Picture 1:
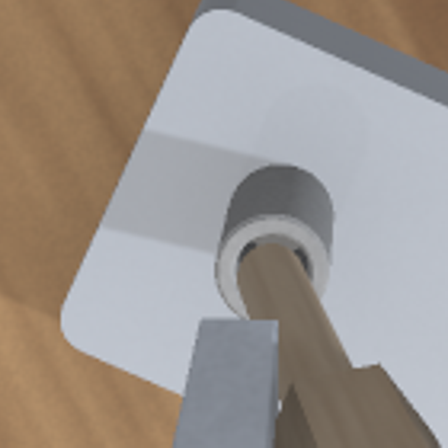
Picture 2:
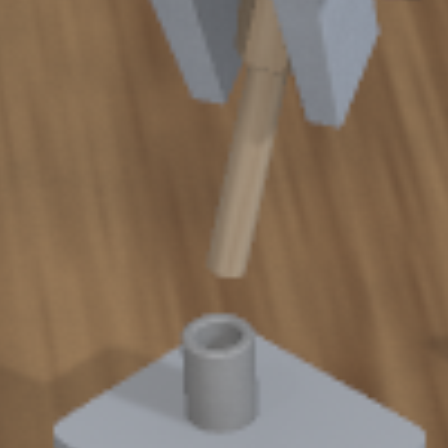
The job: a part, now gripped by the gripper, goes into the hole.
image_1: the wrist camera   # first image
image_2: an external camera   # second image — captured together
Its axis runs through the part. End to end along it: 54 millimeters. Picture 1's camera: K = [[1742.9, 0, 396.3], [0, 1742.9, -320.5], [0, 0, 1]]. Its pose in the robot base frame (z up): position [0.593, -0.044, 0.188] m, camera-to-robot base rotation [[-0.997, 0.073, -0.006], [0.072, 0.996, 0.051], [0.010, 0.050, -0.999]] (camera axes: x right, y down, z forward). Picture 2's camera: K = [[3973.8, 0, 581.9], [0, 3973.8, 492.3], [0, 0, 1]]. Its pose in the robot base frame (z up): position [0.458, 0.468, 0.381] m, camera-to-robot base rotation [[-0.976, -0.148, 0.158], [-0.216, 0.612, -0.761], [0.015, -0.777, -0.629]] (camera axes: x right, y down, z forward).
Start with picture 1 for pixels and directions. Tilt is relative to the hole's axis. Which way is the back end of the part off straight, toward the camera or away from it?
Toward the camera, by 6°.
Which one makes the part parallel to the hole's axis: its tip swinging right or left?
Right
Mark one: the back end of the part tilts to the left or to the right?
right
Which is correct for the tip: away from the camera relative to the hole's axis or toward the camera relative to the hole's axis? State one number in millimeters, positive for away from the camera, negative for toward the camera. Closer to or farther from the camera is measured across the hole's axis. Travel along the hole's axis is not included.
-3.5
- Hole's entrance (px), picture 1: (271, 272)
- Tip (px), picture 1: (269, 276)
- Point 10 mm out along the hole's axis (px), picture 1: (264, 316)
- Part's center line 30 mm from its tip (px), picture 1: (326, 405)
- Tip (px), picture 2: (226, 266)
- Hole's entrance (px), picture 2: (217, 333)
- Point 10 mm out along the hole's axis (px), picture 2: (214, 278)
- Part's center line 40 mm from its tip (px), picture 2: (274, 38)
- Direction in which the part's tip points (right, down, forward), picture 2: [-0.22, 0.77, 0.60]
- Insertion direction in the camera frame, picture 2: [-0.02, 0.78, 0.63]
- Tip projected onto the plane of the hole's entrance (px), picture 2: (229, 320)
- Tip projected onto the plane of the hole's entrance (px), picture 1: (276, 235)
